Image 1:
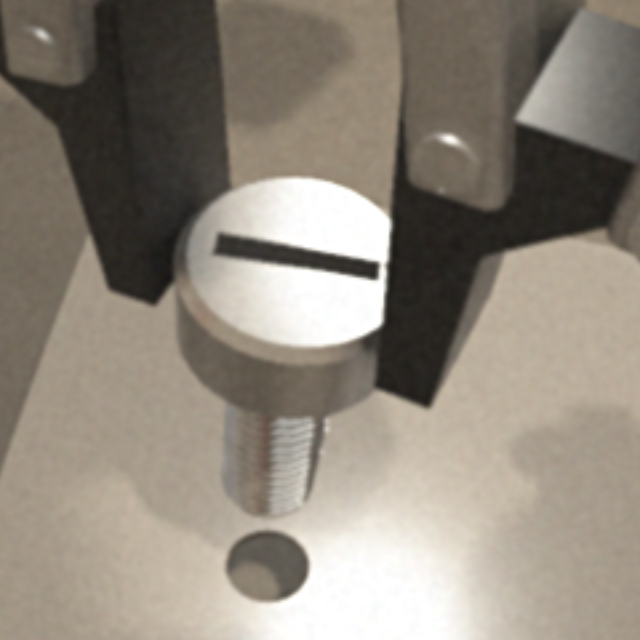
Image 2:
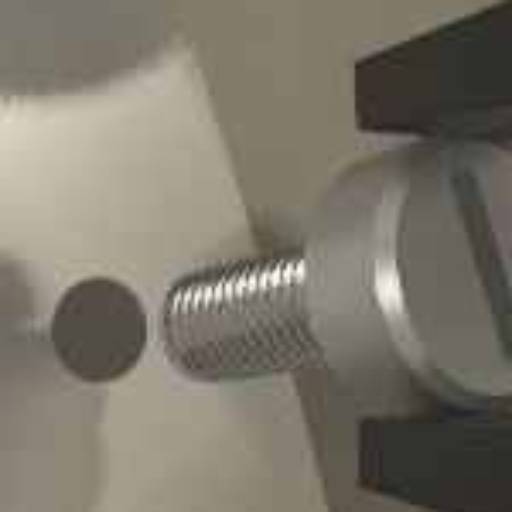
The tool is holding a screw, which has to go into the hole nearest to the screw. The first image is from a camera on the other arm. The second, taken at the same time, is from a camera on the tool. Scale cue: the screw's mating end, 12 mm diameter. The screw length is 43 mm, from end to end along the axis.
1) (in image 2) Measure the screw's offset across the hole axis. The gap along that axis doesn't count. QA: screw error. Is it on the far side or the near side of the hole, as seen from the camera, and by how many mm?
Far side, 1 mm
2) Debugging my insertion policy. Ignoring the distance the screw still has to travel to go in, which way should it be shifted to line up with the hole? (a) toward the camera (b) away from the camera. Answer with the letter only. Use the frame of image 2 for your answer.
a
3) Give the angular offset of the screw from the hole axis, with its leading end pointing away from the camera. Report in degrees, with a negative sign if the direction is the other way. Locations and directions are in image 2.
-5
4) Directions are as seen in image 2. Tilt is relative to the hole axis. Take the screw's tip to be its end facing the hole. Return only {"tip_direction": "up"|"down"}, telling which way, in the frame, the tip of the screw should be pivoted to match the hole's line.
{"tip_direction": "up"}
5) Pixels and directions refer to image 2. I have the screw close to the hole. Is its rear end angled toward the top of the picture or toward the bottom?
Top
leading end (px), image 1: [267, 478]
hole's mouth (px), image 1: [268, 565]
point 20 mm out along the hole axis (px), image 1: [271, 487]
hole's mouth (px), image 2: [100, 330]
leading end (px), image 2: [204, 327]
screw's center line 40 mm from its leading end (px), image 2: [463, 272]
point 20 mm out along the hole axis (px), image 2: [177, 327]
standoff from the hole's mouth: 23 mm
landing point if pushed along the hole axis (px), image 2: [110, 330]
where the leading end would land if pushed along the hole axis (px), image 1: [264, 572]
